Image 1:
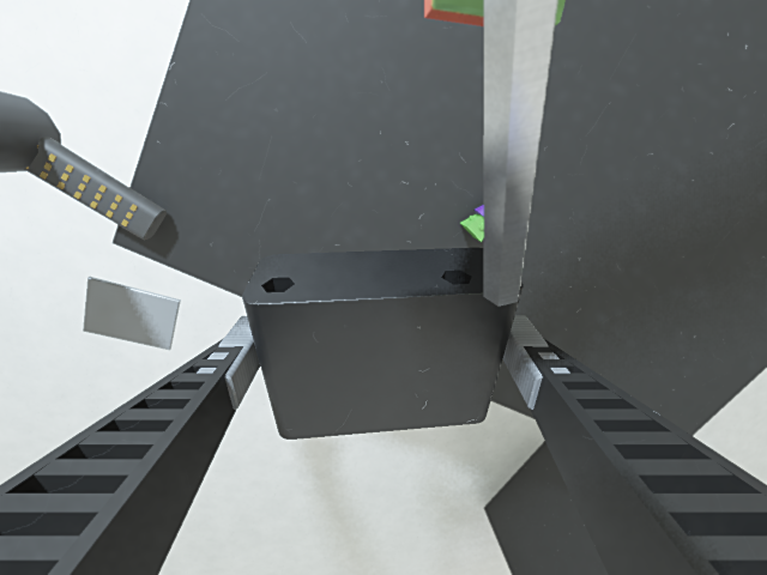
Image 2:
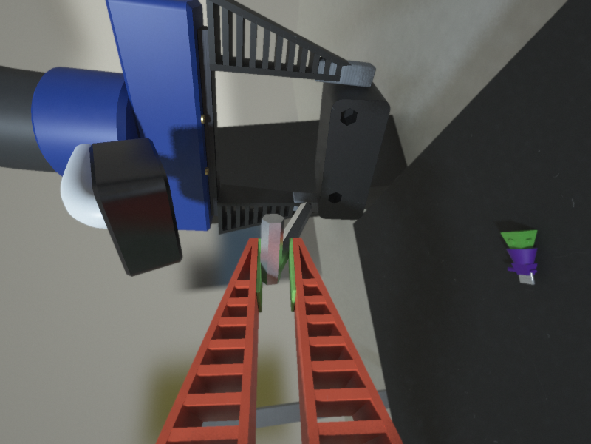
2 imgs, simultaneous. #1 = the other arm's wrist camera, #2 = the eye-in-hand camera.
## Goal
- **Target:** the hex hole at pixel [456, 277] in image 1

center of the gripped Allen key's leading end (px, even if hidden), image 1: (501,293)
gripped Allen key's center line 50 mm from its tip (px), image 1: (517,54)
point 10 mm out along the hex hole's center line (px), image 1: (461,246)
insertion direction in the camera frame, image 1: [-0.01, 0.85, 0.53]
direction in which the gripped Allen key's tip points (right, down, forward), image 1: [0.23, 0.65, 0.72]
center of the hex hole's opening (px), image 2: (335,197)
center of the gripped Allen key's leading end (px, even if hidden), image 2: (306,208)
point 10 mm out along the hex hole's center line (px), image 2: (336,207)
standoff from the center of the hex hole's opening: 5.7 mm
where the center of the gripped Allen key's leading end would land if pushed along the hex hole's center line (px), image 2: (306,202)
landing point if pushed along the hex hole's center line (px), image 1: (497,312)

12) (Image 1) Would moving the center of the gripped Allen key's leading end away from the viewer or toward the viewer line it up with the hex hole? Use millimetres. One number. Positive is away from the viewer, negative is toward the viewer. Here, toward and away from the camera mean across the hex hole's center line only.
14.7

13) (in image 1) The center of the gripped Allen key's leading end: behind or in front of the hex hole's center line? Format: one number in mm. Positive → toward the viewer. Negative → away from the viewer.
14.7

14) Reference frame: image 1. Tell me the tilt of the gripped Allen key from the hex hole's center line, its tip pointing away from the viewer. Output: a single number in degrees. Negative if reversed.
20

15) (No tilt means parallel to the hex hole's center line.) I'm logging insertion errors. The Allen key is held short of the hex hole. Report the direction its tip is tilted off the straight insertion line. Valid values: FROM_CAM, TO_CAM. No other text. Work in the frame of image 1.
FROM_CAM

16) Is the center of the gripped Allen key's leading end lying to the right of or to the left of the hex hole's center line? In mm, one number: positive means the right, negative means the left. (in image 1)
12.4

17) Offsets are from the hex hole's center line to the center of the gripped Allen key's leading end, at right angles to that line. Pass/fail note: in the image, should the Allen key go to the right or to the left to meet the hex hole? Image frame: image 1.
To the left

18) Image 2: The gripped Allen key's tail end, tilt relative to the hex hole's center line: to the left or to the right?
left

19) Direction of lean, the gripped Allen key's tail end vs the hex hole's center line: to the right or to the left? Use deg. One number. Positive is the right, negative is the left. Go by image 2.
-12

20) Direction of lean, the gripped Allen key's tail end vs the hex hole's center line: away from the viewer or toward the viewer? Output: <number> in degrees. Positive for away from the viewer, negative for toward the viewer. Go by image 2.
-18

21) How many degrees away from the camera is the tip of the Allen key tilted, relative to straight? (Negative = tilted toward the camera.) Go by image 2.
18°
